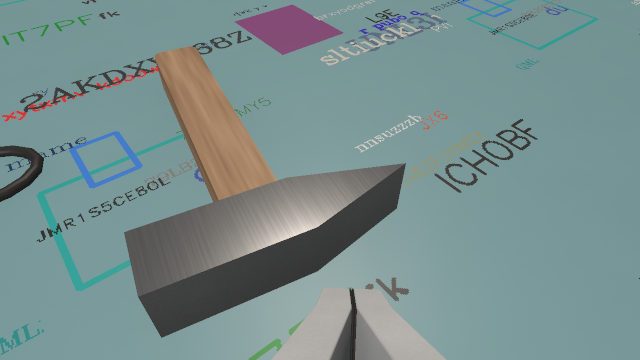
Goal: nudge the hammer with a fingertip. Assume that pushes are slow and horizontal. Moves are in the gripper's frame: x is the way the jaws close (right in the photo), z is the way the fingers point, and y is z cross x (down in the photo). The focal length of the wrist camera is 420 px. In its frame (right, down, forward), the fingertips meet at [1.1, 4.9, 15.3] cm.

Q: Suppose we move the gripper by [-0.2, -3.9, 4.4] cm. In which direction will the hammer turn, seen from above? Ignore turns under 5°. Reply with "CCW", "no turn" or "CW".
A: CCW

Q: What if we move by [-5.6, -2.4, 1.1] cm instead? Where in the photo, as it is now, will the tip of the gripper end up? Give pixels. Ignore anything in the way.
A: [206, 236]

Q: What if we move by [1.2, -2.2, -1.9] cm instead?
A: [395, 268]

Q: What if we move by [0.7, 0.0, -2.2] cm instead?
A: [375, 341]

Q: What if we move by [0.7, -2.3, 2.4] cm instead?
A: [367, 238]

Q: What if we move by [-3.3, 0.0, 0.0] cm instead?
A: [259, 310]
